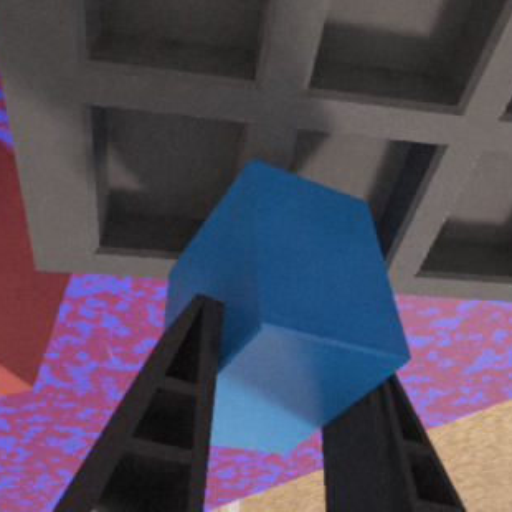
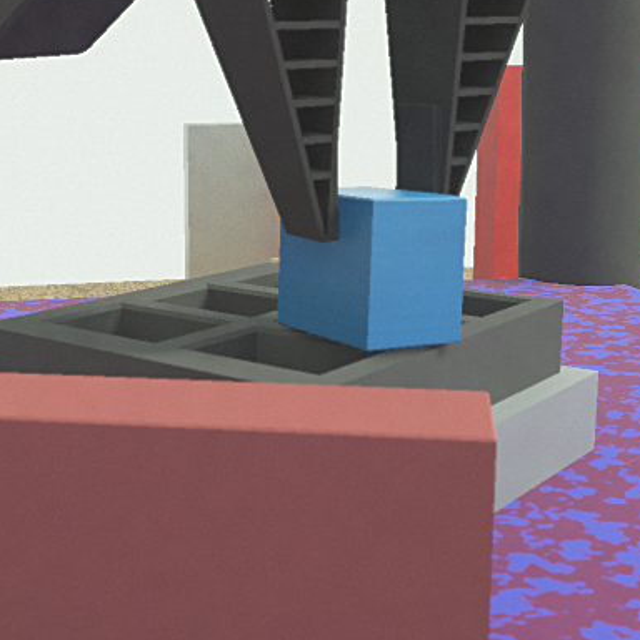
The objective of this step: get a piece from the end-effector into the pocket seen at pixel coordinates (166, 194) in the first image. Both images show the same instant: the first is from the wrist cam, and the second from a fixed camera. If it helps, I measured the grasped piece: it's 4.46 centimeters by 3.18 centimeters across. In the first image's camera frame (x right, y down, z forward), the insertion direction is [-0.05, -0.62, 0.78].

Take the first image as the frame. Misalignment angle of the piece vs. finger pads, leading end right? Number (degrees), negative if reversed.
-5

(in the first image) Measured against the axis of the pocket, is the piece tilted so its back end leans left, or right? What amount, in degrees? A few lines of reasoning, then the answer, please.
Leading end at [263, 236]
30 mm back along its center line: [272, 349]
If it were straight, that would be at [265, 349]
The difference has a component of 6.9 px right
At about 4.79 px/mm, that's 6.9 / 4.79 = 1.4 mm
Its back end leans asin(1.4 / 30) = 3° that way, so its leading end points left
Answer: 3° right

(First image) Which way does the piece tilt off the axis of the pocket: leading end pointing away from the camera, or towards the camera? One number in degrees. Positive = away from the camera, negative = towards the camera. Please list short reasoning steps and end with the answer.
Leading end at [263, 236]
30 mm back along its center line: [272, 349]
If it were straight, that would be at [265, 349]
The difference has a component of 0.1 px away from the camera
At about 2.57 px/mm, that's 0.1 / 2.57 = 0.0 mm
Its back end leans asin(0.0 / 30) = 0° that way
Answer: 0

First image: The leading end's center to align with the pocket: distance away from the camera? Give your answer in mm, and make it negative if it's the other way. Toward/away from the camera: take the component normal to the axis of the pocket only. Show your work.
The first image: leading end at [263, 236], pocket at [166, 194]
The second image: leading end at [365, 333], pocket at [284, 348]
Let g be the gap along the axis, d the offset away from the first image's camera, and s the offset to the right in the first image
s ≈ 24.2 mm
In the first image it looks 6.5 mm out along the axis: 0.72 g + 0.68 d - 0.09 s = 6.5
In the second image it looks 4.4 mm out along the axis: 0.97 g - 0.13 d + 0.2 s = 4.4
Solving: g = 1.1 mm, d = 11.6 mm
Answer: -11.6

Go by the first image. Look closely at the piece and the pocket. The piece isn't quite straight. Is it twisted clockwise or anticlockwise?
clockwise
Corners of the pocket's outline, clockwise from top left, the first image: [88, 108], [248, 126], [225, 260], [98, 250]
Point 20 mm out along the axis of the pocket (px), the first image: [153, 264]
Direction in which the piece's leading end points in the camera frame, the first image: [-0.10, -0.63, 0.77]
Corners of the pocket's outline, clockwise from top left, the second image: [183, 347], [256, 326], [386, 349], [318, 373]
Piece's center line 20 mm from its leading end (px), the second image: [368, 264]
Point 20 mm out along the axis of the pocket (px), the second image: [284, 277]
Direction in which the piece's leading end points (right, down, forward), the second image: [-0.03, 0.99, 0.15]
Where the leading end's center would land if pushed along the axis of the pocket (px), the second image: [365, 337]
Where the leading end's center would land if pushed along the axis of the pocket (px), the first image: [263, 232]
